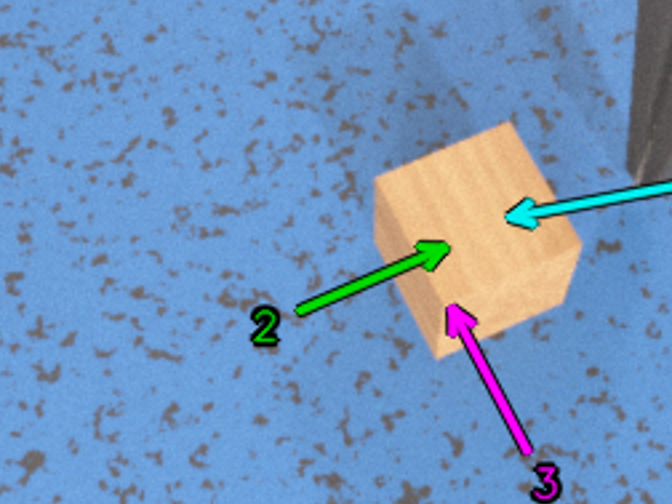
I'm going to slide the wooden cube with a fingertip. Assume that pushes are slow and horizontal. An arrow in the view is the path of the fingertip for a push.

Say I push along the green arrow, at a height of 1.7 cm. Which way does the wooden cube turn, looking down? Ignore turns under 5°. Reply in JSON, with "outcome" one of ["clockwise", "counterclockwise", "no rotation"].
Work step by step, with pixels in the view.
The push goes from (300, 310) to (443, 248).
In the view, it goes mostly right.
The center of mass is at (471, 242). Projected to the push's height, it's at (472, 237).
The push's line passes through the center of mass.
Pushing right, through the center of mass, slides it with almost no turn.
Answer: {"outcome": "no rotation"}
